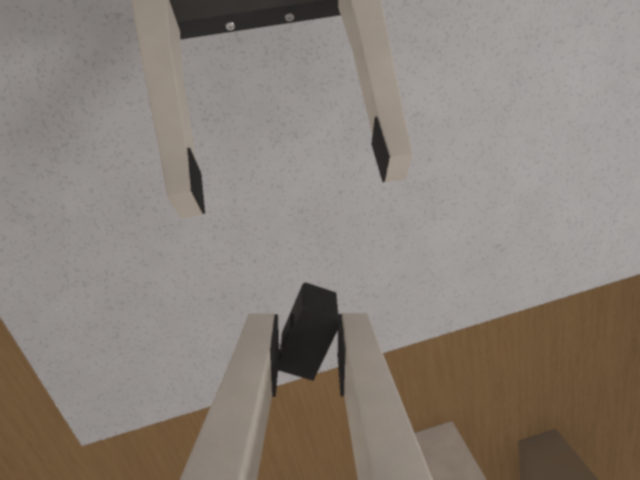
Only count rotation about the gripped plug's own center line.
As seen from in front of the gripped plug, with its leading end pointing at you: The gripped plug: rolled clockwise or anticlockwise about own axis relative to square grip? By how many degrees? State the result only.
21° anticlockwise
